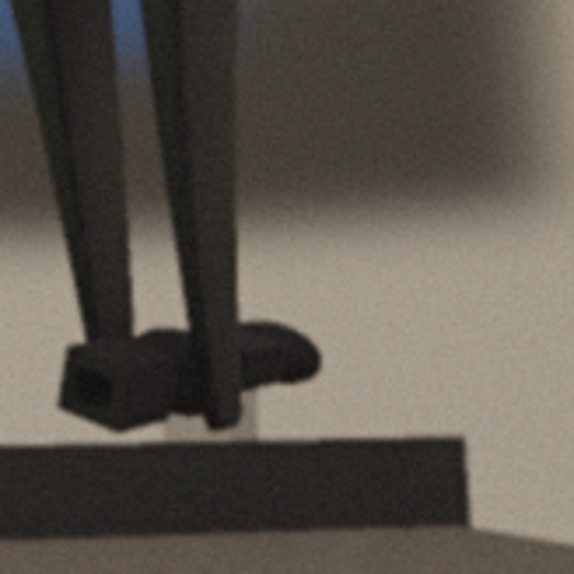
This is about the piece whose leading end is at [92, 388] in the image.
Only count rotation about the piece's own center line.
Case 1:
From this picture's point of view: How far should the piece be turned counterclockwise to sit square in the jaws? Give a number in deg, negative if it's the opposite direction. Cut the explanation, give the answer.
20
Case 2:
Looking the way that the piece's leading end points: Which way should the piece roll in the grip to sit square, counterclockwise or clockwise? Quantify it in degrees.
20° clockwise
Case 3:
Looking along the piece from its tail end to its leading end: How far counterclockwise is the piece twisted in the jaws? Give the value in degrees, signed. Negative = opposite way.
20
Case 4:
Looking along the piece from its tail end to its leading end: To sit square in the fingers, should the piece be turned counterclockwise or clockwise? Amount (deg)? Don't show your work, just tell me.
20° clockwise
